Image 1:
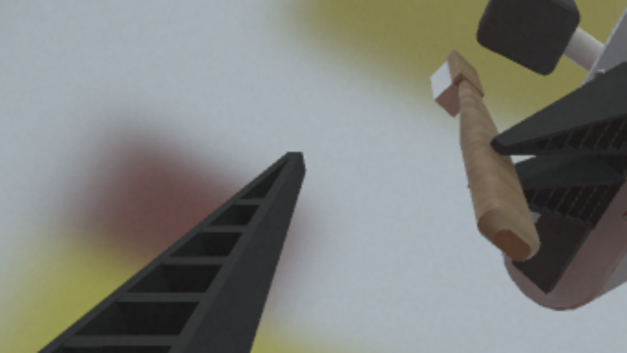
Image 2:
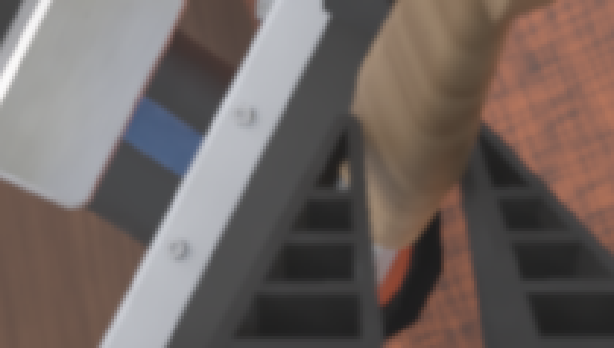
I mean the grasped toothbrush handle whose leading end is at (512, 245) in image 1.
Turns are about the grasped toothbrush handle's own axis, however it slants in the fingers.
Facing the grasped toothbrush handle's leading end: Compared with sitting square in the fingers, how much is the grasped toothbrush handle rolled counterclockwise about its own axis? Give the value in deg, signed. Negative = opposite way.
-20
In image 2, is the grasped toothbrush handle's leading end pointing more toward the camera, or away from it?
away
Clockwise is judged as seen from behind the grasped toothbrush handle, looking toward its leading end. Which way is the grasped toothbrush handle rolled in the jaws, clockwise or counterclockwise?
counterclockwise
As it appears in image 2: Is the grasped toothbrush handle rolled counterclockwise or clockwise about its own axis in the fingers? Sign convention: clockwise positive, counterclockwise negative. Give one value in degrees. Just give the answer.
-20
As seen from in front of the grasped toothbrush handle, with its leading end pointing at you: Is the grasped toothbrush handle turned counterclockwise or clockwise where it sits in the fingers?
clockwise
